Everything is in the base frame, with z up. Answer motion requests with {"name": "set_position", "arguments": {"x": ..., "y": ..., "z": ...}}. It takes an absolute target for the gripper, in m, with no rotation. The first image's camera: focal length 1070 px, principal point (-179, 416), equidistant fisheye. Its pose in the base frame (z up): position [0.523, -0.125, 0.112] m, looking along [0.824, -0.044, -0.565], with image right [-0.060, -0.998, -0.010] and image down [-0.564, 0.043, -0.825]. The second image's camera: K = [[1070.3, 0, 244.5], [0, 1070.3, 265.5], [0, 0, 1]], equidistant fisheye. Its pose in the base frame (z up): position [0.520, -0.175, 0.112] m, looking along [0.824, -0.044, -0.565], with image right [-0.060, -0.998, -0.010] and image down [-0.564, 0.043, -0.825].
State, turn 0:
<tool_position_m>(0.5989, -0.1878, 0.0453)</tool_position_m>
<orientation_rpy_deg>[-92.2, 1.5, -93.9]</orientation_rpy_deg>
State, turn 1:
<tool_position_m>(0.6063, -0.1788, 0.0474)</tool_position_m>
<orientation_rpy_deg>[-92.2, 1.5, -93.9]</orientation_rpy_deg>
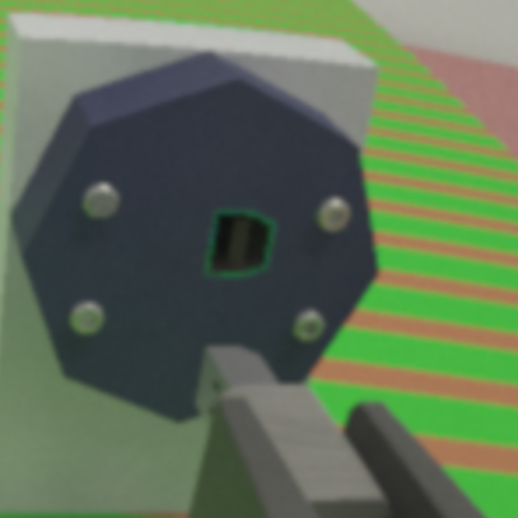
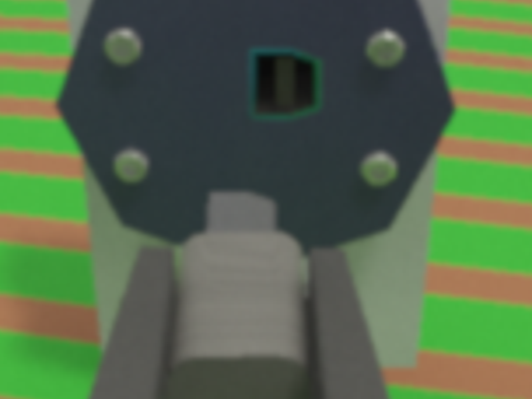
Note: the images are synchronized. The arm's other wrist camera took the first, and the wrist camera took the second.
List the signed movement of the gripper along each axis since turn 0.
(0.0074, 0.0090, 0.0021)
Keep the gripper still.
{"name": "set_position", "arguments": {"x": 0.6063, "y": -0.1788, "z": 0.0474}}
